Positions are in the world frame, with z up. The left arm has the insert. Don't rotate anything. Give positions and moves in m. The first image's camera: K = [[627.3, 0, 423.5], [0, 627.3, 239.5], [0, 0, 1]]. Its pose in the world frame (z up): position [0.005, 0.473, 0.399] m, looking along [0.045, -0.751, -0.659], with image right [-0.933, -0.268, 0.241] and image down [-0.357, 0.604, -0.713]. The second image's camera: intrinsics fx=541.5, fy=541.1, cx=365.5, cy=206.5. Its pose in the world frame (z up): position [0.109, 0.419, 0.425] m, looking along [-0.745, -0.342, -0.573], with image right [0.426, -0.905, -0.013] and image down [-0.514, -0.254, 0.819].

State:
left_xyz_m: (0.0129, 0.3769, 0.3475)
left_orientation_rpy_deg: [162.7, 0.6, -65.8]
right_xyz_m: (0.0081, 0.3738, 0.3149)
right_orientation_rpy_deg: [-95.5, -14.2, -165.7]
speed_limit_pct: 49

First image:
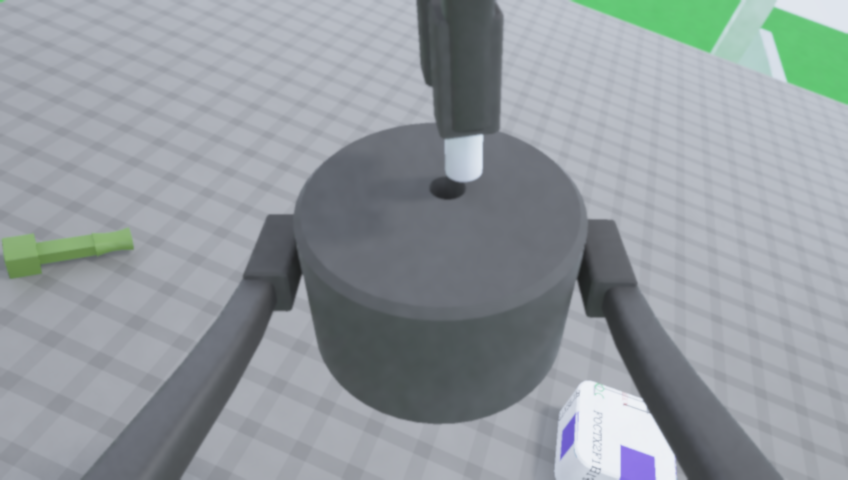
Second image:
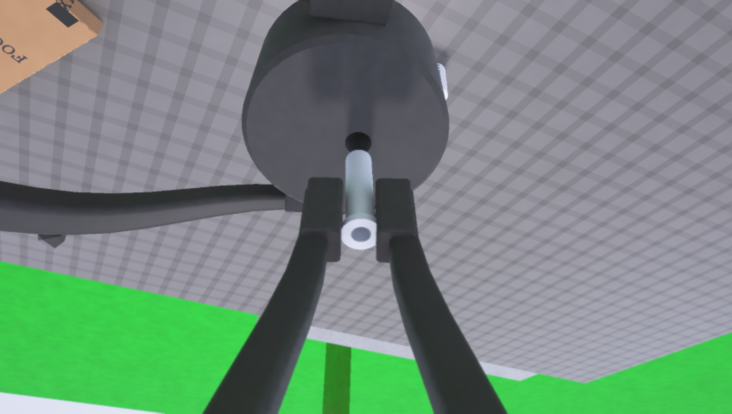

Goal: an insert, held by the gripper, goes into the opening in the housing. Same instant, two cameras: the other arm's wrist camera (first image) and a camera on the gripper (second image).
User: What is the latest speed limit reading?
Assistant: 49%

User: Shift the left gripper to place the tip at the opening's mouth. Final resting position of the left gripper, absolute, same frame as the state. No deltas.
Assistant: (0.0146, 0.3779, 0.3432)

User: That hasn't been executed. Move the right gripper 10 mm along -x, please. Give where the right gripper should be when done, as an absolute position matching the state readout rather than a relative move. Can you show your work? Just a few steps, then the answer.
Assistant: Now at (0.0081, 0.3738, 0.3149)
Move by (-0.0100, 0.0000, 0.0000)
x: 0.0081 - 0.0100 = -0.0019
y: 0.3738 + 0.0000 = 0.3738
z: 0.3149 + 0.0000 = 0.3149
Answer: (-0.0019, 0.3738, 0.3149)
